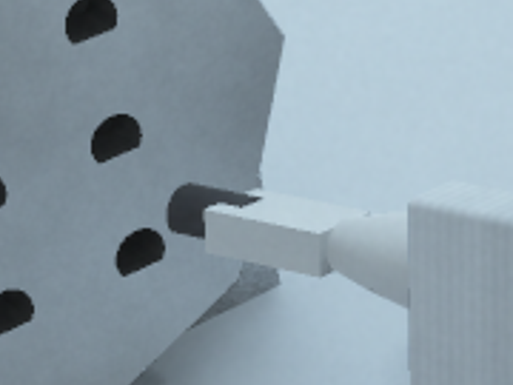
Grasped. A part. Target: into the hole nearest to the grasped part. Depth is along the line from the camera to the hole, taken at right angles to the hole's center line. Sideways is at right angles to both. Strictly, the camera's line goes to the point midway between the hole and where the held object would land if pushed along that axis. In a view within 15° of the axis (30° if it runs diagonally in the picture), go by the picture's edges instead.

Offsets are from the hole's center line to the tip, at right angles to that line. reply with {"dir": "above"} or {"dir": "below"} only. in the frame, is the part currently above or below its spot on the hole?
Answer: {"dir": "below"}

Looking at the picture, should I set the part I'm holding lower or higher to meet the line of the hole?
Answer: higher

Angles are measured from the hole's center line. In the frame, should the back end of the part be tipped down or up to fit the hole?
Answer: down

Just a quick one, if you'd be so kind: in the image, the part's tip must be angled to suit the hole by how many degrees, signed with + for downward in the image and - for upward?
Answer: -16°

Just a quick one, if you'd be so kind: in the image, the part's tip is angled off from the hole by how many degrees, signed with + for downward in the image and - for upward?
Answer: +16°

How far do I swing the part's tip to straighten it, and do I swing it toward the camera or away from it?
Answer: 10°, away from the camera

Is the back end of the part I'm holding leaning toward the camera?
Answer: No.

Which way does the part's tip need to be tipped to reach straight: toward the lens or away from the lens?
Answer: Away from the lens, by 10°.

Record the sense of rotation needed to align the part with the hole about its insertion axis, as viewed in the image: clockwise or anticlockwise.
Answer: anticlockwise

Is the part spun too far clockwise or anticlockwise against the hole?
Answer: clockwise

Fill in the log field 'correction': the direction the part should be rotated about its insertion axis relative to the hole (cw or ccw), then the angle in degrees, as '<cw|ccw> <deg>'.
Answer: ccw 14
